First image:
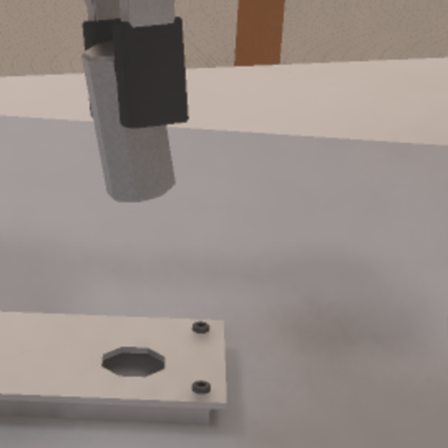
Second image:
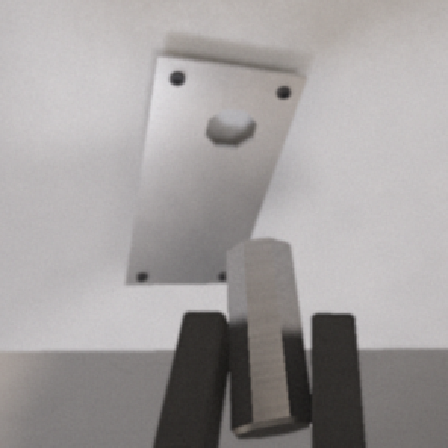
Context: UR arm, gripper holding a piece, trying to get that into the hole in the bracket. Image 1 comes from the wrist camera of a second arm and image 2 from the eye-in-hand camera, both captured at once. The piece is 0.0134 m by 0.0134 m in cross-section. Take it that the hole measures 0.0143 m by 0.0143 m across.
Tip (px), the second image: (259, 251)
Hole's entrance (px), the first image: (133, 361)
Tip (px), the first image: (141, 191)
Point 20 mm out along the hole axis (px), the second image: (237, 179)
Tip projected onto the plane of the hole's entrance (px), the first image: (136, 366)
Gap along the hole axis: 4.1 cm
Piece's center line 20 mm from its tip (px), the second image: (268, 359)
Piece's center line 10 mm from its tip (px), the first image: (133, 145)
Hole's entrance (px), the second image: (231, 129)

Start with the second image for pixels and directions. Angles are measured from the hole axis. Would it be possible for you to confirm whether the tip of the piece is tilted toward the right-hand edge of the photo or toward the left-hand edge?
It is tilted toward the right-hand edge.

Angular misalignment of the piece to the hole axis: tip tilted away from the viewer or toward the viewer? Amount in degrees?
10.5 degrees toward

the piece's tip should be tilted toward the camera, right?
no
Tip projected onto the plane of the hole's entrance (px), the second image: (240, 128)
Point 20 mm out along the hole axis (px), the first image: (135, 280)

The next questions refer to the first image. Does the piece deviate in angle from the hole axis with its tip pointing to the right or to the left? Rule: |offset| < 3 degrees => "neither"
Right

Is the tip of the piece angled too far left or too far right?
Too far right

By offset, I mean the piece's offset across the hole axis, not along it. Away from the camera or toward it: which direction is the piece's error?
Toward the camera.

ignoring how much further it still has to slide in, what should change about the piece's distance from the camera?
make it farther
